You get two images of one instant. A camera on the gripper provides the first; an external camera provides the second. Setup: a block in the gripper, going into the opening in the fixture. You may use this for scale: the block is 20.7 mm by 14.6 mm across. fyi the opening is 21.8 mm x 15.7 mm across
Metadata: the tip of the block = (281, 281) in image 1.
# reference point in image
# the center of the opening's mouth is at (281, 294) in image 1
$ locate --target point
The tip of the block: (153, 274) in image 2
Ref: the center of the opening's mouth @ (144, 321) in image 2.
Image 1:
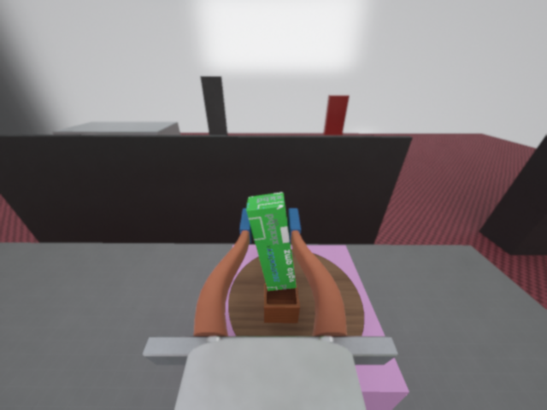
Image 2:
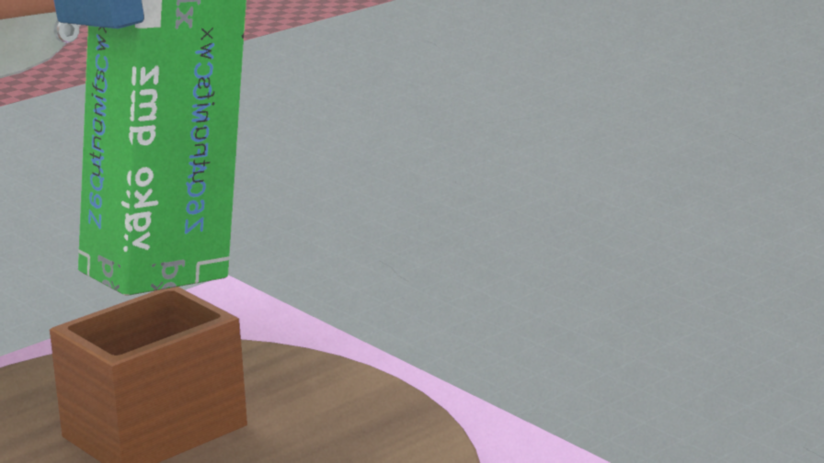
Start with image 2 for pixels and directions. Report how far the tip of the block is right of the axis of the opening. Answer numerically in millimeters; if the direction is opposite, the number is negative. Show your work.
Bottom at (153, 274), opening at (144, 321)
Gap along the axis ≈ 10.1 mm
Pushed straight in, it lands at (158, 329)
Its miss has a component of 13.3 px right
Scale that way ≈ 5.98 px/mm
Offset = 13.3 / 5.98 = 2.2 mm
Answer: 2.2

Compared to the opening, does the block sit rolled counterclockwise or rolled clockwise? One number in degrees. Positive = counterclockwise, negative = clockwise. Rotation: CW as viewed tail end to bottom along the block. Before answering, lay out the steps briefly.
Across its bottom, its midline runs from (100, 283) to (204, 265)
Matched to the opening, that would run from (99, 283) to (204, 266)
So it's rolled about 0°
Answer: 0

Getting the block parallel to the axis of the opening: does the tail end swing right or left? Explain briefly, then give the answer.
Bottom at (153, 274)
30 mm back along its center line: (162, 98)
If it were straight, that would be at (137, 103)
The difference has a component of 26.0 px right
At about 6.28 px/mm, that's 26.0 / 6.28 = 4.1 mm
Its tail end leans asin(4.1 / 30) = 8° that way, so its bottom points left
Answer: left

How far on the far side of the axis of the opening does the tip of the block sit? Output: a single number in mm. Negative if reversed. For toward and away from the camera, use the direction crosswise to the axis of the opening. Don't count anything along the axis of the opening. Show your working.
Image 2: bottom at (153, 274), opening at (144, 321)
Image 1: bottom at (281, 281), opening at (281, 294)
Let g be the gap along the axis, d the offset away from image 2's camera, and s the offset to the right in image 2
s ≈ 2.2 mm
In image 2 it looks 7.7 mm out along the axis: 0.91 g + 0.42 d = 7.7
In image 1 it looks 9.2 mm out along the axis: 0.57 g - 0.73 d + 0.37 s = 9.2
Solving: g = 10.1 mm, d = -3.6 mm
Answer: -3.6

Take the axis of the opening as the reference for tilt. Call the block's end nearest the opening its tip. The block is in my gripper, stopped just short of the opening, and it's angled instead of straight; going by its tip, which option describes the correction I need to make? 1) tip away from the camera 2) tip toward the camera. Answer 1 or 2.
1
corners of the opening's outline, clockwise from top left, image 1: (267, 285), (295, 285), (297, 304), (266, 304)
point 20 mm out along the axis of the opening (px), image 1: (282, 276)
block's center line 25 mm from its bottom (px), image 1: (276, 257)
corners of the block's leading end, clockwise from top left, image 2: (75, 270), (179, 253), (229, 278), (125, 297)
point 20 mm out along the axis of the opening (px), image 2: (133, 212)
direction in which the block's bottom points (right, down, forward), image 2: [-0.09, 0.95, 0.29]
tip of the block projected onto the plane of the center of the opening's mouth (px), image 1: (281, 289)
